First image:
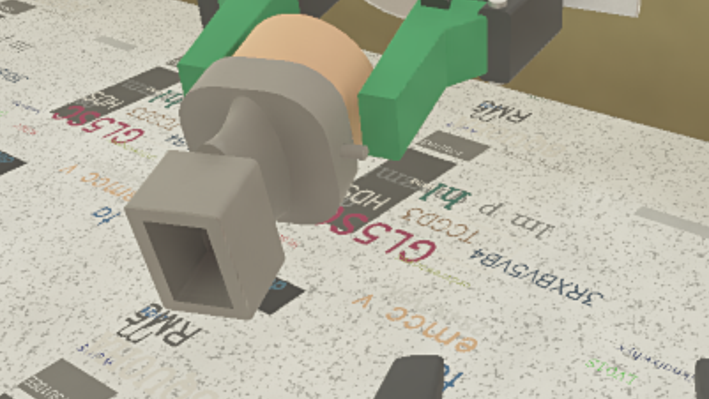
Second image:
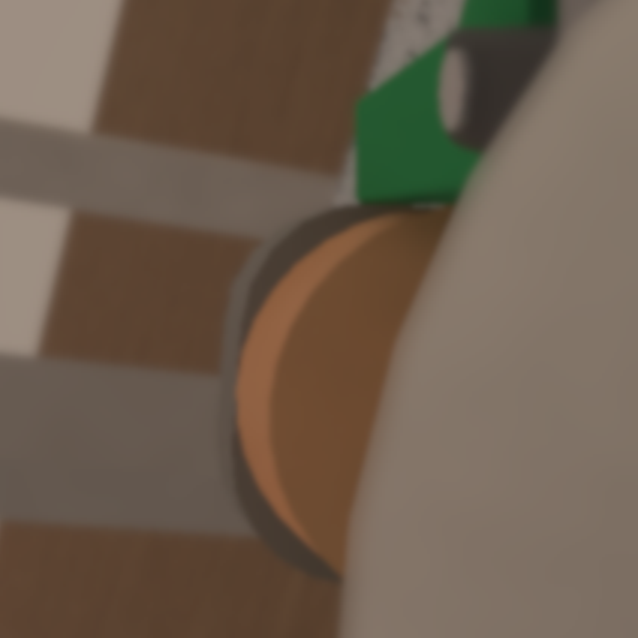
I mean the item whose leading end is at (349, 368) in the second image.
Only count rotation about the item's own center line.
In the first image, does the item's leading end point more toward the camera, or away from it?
toward
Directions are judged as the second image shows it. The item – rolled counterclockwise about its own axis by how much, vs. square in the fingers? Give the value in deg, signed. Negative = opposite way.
-4.5
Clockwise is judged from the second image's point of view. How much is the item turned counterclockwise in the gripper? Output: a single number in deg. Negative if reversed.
-4.5
